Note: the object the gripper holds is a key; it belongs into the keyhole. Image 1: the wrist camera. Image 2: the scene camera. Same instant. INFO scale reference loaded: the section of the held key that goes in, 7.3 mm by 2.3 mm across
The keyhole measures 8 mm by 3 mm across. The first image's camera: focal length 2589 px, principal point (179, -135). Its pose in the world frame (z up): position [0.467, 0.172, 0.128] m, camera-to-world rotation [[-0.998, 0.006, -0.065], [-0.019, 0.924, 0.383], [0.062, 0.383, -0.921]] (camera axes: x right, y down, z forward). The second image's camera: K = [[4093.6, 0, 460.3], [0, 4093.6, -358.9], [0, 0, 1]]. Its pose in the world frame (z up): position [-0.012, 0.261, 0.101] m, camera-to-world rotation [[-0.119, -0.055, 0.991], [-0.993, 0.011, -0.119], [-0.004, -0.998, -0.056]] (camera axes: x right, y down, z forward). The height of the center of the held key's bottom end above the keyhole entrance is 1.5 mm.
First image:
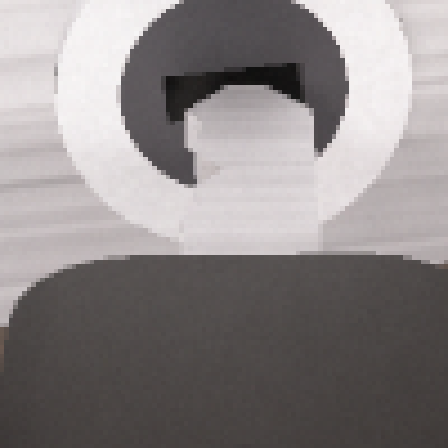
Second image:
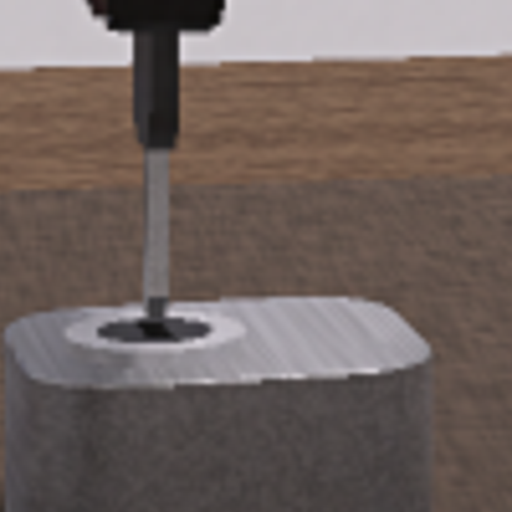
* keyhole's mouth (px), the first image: (234, 92)
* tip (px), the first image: (246, 103)
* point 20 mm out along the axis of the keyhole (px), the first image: (266, 275)
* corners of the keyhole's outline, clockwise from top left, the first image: (162, 76), (301, 61), (305, 107), (167, 122)
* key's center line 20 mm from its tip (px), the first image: (249, 285)
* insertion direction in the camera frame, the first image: [-0.06, -0.38, 0.92]
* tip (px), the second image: (155, 318)
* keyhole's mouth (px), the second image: (154, 330)
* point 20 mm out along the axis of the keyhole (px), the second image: (153, 158)
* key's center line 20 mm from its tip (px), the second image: (155, 143)
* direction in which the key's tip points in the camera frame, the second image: [0.00, 1.00, -0.02]
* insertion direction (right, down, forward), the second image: [0.00, 1.00, 0.06]
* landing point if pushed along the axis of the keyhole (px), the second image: (155, 331)
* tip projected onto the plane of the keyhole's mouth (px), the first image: (244, 90)
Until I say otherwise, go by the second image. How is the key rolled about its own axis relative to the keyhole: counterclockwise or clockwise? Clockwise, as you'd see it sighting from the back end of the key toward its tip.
clockwise
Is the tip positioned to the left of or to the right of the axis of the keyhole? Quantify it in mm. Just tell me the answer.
right, 0.1 mm
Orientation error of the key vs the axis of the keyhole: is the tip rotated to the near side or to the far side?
near side
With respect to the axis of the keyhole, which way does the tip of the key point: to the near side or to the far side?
near side
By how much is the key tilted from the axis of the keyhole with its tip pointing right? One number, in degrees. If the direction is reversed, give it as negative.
0
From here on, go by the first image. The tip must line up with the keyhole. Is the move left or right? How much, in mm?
left, 0.6 mm
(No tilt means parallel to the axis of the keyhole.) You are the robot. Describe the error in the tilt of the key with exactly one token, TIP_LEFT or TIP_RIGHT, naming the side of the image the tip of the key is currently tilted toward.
TIP_RIGHT
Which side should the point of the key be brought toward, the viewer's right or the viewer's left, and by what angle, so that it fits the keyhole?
The viewer's left, 4°
